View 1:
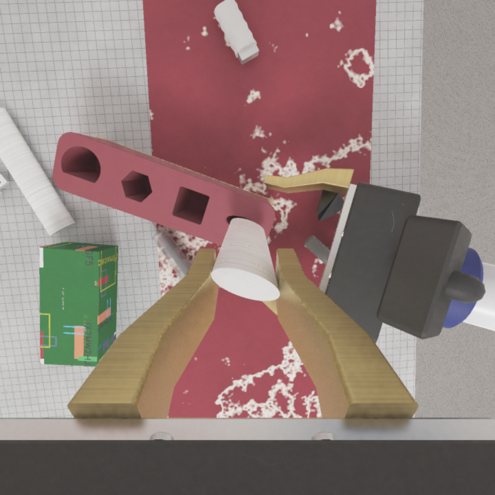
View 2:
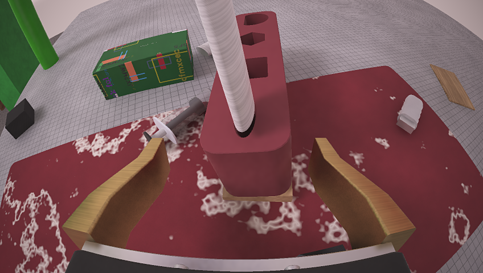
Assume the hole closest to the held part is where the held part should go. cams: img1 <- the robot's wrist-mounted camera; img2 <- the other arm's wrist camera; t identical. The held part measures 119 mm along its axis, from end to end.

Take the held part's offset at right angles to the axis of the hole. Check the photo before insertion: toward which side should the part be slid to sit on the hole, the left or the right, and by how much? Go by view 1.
The left, 4 mm

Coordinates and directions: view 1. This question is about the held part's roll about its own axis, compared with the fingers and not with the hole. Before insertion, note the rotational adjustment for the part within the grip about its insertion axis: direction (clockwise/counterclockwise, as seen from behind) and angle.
Counterclockwise, 20°
